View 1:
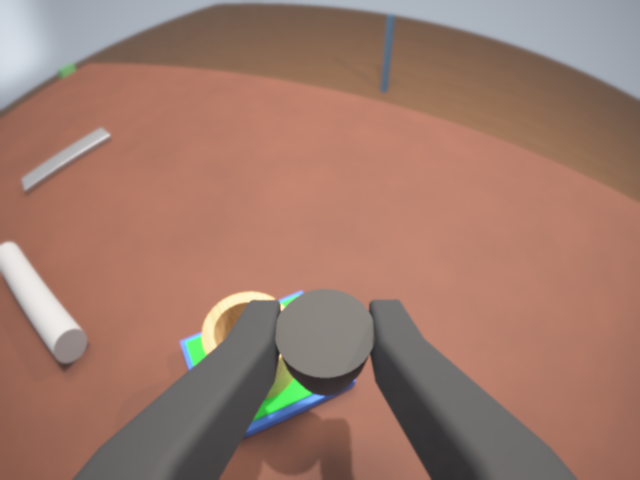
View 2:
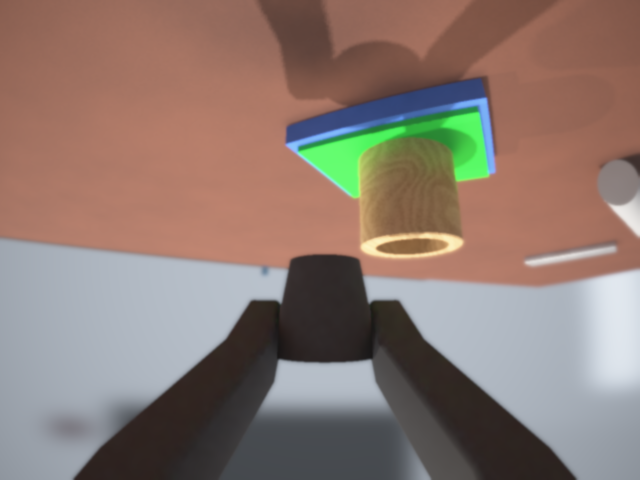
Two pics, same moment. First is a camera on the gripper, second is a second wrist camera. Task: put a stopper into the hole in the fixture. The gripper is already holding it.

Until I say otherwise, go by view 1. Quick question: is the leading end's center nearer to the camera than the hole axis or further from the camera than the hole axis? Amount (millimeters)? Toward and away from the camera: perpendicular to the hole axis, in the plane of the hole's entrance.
nearer, 22 mm
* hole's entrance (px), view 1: (245, 330)
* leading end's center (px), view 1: (325, 367)
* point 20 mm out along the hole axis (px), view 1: (232, 297)
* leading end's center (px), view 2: (325, 261)
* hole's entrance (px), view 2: (412, 247)
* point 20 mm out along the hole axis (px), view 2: (415, 315)
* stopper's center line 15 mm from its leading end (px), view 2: (325, 323)
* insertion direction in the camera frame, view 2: [0.00, -0.98, 0.22]
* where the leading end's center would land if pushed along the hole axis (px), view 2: (325, 233)
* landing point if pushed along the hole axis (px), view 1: (325, 376)

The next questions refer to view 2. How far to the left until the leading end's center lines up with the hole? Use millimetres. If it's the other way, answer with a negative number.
-23

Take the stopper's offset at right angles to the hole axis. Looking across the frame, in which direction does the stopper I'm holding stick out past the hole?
To the left.
